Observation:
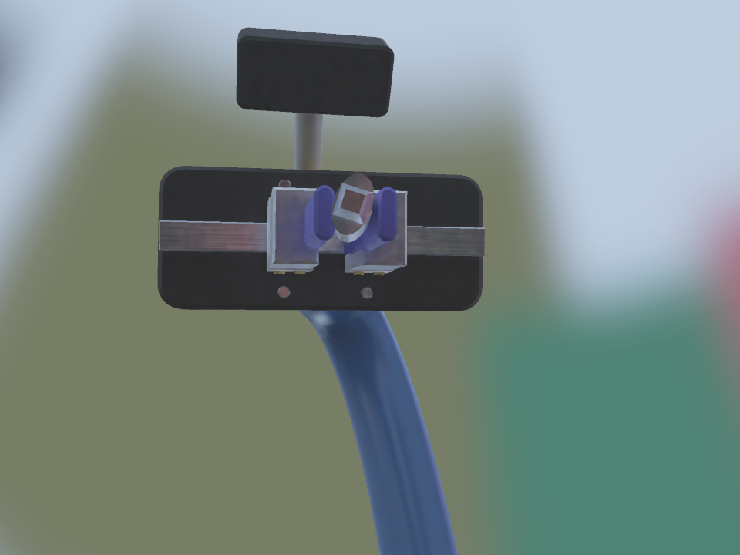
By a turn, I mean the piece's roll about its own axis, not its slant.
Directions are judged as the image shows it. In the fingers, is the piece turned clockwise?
yes
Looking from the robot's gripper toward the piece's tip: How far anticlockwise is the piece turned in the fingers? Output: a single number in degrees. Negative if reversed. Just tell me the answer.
17.8
